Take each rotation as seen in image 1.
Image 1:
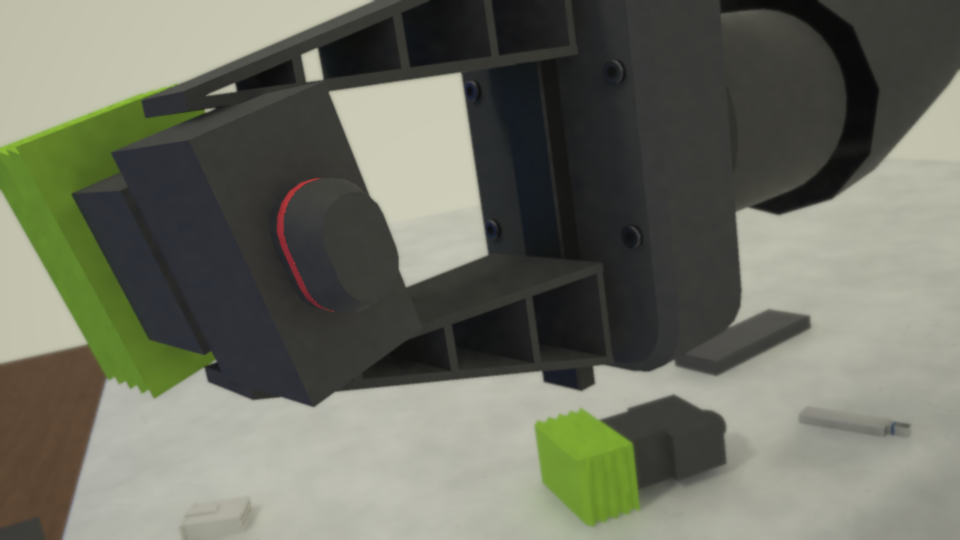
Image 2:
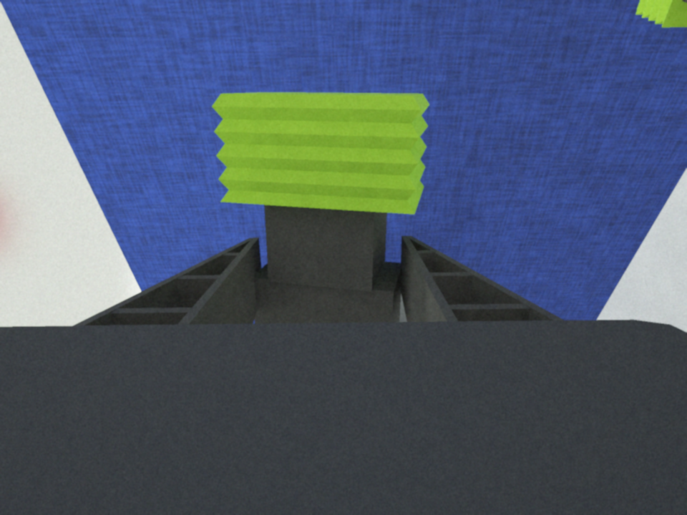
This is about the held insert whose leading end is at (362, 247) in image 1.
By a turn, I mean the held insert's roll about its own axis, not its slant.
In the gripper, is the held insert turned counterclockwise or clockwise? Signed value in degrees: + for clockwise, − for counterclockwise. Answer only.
-13

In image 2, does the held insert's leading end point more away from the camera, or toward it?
Away

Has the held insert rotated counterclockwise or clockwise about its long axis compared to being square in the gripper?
Counterclockwise
